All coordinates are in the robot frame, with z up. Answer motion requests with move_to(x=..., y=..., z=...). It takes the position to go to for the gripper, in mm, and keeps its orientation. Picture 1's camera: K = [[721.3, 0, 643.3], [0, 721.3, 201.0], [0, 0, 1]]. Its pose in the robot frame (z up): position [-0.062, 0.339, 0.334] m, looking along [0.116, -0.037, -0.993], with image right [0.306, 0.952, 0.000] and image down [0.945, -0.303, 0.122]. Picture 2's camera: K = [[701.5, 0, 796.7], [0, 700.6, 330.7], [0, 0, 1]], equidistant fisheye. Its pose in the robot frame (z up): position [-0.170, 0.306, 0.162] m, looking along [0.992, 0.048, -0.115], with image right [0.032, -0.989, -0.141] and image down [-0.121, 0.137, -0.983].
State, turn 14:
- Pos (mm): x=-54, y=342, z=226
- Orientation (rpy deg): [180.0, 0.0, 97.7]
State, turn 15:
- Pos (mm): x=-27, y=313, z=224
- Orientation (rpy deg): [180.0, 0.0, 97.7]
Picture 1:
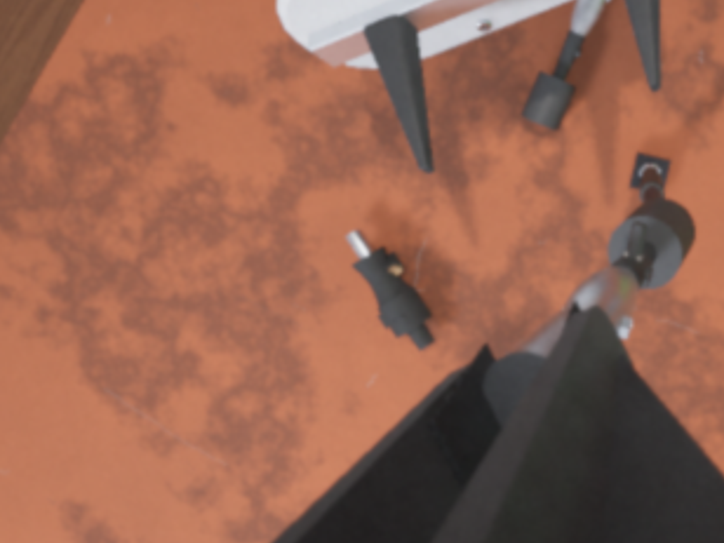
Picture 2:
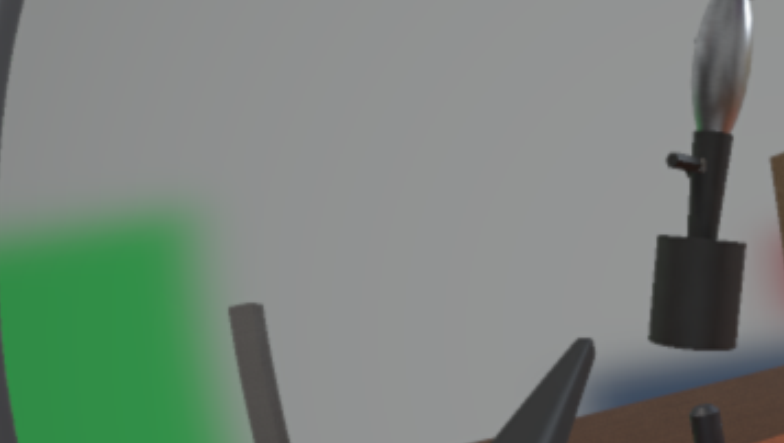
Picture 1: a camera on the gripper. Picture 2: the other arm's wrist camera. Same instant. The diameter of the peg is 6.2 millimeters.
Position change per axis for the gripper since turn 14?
x=27, y=-29, z=-2

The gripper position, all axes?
x=-27, y=313, z=224
